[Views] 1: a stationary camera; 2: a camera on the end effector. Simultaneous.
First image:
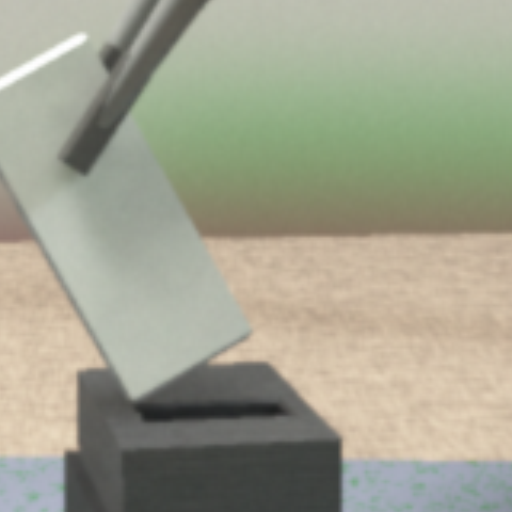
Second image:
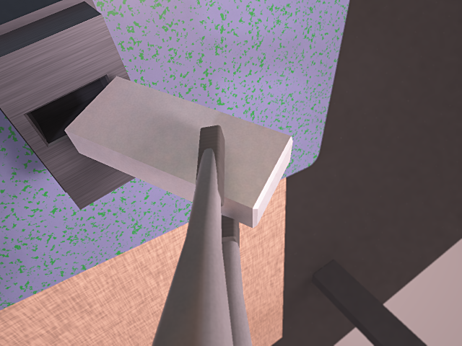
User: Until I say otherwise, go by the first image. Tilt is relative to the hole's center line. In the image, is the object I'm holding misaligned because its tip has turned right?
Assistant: Yes
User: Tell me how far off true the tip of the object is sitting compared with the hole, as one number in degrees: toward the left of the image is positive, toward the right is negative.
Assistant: -29°
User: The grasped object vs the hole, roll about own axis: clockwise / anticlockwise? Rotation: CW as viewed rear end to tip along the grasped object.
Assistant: anticlockwise
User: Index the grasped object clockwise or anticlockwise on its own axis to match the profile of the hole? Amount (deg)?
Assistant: 2 degrees clockwise
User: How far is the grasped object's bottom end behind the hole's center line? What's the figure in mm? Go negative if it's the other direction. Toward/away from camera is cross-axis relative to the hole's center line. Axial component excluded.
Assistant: -2
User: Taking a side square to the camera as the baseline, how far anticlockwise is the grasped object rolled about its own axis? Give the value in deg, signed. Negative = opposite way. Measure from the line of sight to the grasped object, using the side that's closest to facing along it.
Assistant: +7
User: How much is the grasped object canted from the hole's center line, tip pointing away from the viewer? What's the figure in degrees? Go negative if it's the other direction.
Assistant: -7
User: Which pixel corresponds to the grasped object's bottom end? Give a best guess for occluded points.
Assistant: (190, 369)
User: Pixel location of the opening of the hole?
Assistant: (213, 409)
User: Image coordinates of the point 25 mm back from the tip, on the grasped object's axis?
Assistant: (138, 278)
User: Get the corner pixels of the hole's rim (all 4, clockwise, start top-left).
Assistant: (136, 405), (277, 398), (292, 414), (146, 421)
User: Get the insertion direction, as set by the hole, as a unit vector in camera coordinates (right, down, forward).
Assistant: [0.02, 0.97, 0.24]
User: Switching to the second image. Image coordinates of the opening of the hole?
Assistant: (77, 111)
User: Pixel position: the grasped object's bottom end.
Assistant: (95, 113)
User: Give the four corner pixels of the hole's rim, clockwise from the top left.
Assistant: (27, 115), (105, 77), (120, 108), (48, 145)
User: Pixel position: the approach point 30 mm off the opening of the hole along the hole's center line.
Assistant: (99, 144)
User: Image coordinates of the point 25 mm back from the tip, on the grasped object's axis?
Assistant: (145, 132)
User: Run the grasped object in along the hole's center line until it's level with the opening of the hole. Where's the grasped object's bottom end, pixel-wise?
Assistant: (88, 102)
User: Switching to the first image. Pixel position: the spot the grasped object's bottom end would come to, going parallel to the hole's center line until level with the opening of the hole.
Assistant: (190, 412)
